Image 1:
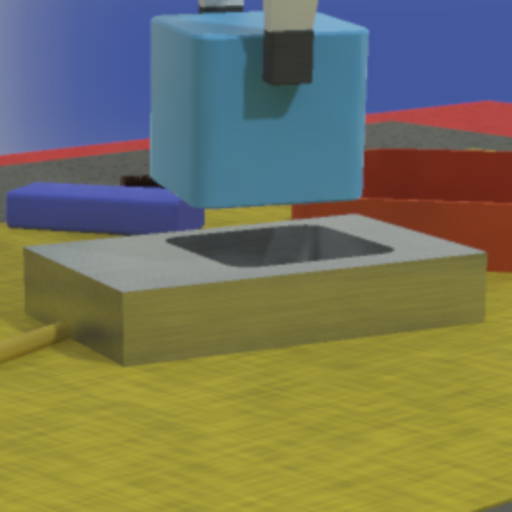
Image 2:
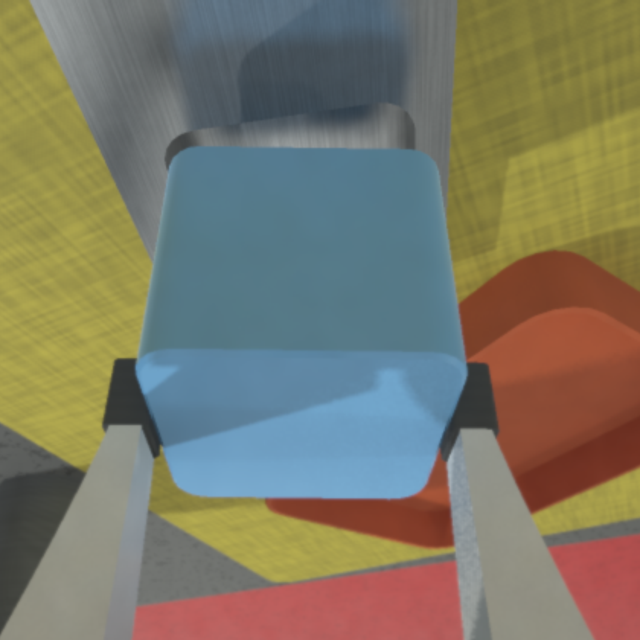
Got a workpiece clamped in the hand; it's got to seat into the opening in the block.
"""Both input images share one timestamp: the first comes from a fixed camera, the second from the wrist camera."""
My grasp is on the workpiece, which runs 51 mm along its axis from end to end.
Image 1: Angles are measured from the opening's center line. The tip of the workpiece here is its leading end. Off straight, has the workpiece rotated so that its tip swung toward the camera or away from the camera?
Away from the camera
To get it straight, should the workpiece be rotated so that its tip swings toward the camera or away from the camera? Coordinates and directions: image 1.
Toward the camera
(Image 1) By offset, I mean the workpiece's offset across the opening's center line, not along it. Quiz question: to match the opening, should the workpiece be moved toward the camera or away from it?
Away from it
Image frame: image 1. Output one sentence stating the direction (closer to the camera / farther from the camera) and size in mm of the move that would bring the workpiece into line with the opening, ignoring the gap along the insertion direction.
Move it 3.0 mm farther from the camera.
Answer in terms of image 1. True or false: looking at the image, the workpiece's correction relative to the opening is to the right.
True
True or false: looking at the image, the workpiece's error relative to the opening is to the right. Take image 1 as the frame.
False
